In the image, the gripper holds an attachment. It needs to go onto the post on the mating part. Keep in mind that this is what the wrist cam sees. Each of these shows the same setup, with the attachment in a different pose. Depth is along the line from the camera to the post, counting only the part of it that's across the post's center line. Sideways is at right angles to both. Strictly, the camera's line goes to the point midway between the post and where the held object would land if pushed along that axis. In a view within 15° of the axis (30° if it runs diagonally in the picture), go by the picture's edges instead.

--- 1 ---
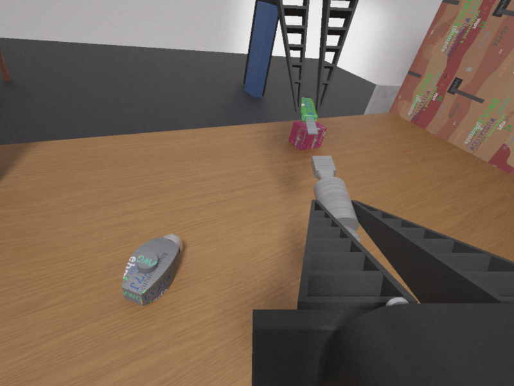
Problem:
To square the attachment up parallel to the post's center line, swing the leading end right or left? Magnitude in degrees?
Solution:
right, 1°
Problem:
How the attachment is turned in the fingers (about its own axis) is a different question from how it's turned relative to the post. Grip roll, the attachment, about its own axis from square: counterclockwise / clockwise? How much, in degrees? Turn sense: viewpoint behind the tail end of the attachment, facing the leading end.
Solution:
0°
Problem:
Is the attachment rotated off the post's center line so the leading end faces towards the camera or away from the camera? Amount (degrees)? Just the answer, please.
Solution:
towards, 1°
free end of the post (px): (313, 134)
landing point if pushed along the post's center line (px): (313, 130)

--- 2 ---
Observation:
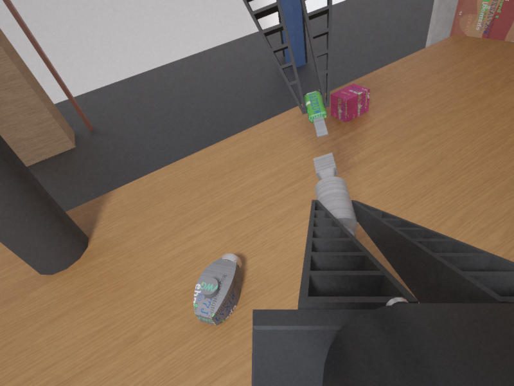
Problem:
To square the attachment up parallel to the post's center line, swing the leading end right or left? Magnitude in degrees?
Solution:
left, 1°
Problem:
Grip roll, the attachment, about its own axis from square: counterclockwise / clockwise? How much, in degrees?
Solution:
counterclockwise, 26°
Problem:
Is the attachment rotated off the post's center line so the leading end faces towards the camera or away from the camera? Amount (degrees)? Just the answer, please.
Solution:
away, 3°
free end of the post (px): (322, 136)
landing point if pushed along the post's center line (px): (319, 141)

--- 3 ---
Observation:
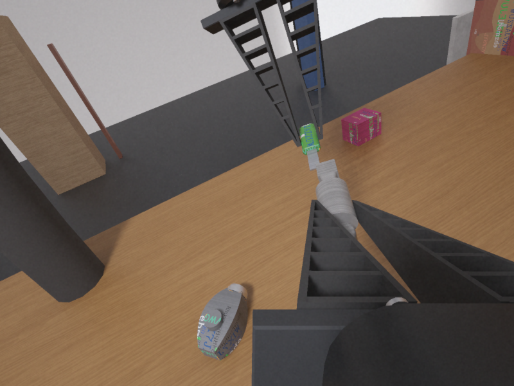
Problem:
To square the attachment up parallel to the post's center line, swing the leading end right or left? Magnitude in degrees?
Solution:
0°
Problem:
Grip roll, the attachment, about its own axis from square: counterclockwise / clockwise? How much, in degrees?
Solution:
counterclockwise, 23°
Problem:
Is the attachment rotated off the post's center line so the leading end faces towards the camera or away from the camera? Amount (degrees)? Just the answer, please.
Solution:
away, 7°
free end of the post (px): (315, 169)
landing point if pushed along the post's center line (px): (325, 164)

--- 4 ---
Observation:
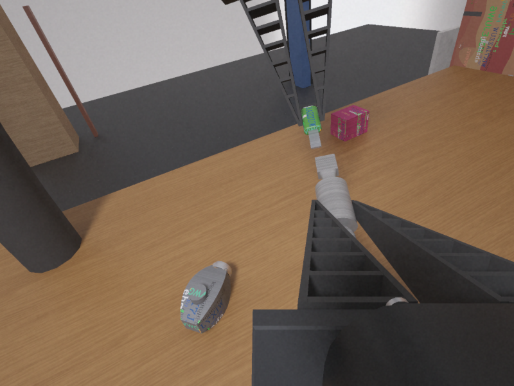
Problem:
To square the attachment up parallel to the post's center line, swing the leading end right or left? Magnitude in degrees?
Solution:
left, 1°
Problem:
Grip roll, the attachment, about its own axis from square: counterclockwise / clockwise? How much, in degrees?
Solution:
counterclockwise, 18°
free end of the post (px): (316, 147)
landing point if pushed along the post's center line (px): (321, 143)

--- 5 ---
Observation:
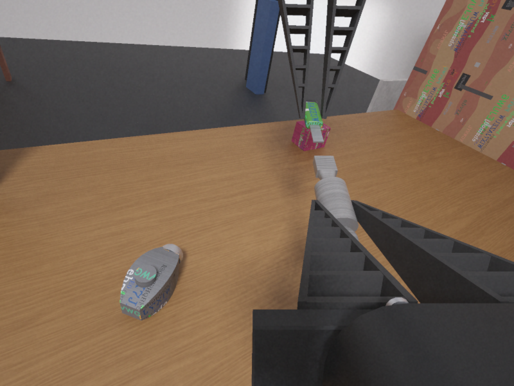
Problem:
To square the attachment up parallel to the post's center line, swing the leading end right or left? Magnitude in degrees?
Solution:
0°
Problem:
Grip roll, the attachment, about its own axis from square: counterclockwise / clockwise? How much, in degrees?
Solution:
0°
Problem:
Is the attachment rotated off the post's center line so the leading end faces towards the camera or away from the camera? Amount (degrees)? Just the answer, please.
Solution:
0°
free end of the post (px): (318, 142)
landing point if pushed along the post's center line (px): (318, 142)
